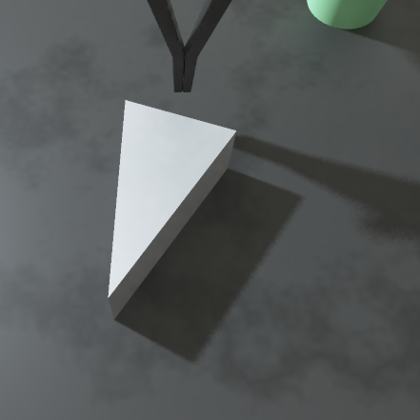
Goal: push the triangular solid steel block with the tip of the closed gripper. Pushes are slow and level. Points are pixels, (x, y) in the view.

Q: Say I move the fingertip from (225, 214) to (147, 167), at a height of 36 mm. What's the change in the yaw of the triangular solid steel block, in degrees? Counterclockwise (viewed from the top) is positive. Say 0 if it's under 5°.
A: 0
